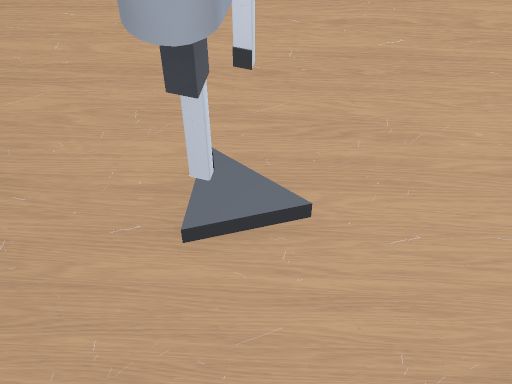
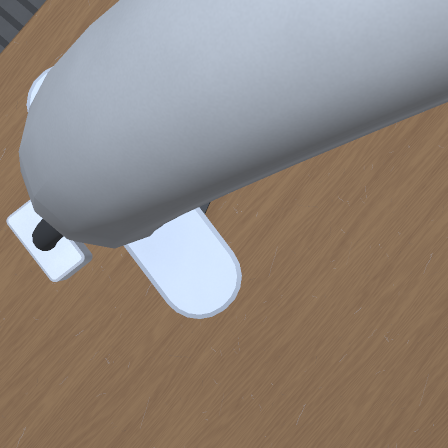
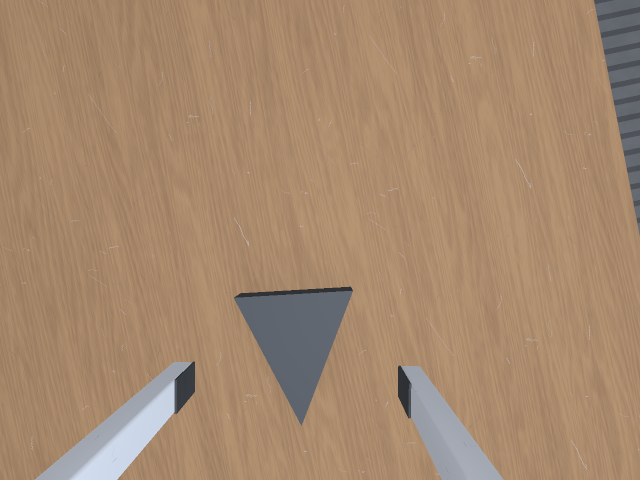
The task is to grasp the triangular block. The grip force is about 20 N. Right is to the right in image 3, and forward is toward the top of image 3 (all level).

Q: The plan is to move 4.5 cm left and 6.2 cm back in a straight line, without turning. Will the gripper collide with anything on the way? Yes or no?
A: No
